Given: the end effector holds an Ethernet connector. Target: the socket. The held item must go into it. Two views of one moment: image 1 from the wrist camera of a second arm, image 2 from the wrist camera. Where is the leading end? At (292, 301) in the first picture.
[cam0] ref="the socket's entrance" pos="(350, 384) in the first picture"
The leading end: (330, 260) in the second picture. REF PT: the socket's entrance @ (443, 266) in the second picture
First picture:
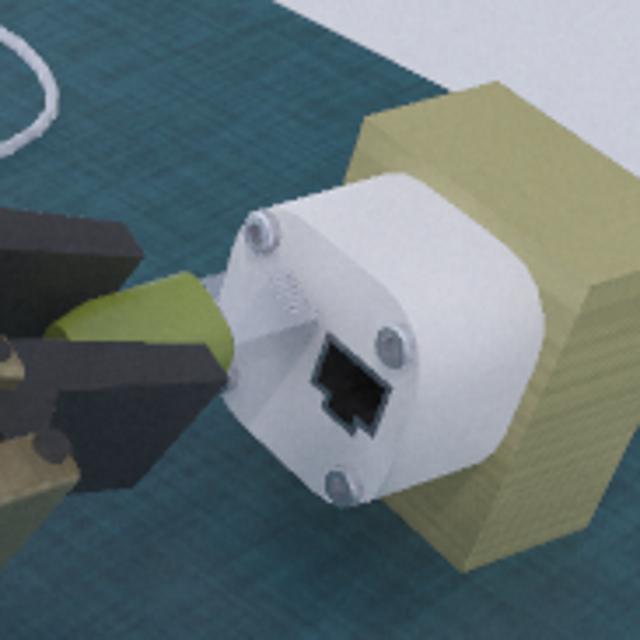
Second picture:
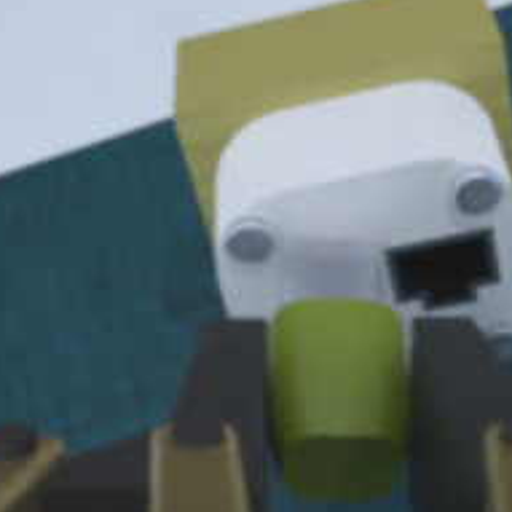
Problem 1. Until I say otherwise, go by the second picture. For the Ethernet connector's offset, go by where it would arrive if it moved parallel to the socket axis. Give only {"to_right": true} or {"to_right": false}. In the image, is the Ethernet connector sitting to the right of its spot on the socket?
{"to_right": false}
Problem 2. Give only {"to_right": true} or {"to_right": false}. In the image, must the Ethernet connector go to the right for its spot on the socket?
{"to_right": true}
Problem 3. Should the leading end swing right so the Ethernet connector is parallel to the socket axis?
no
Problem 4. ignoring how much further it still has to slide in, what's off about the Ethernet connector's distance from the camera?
it's too close
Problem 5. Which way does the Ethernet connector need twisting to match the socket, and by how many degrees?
Counterclockwise, 15°
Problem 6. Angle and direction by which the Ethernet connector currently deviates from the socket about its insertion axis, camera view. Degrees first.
15° clockwise
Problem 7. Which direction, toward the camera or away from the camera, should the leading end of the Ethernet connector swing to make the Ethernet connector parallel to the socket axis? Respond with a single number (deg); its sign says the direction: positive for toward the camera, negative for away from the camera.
-3
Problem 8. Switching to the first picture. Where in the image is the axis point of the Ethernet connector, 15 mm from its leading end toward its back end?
(201, 329)
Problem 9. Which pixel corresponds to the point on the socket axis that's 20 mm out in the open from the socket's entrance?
(233, 422)
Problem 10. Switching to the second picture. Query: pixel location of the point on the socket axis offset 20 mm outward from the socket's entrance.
(466, 361)
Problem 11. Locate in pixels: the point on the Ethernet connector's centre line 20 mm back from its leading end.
(336, 364)
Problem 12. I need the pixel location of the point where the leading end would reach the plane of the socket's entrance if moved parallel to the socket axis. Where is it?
(330, 257)
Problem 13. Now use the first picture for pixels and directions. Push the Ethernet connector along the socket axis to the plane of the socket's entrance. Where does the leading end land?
(297, 299)
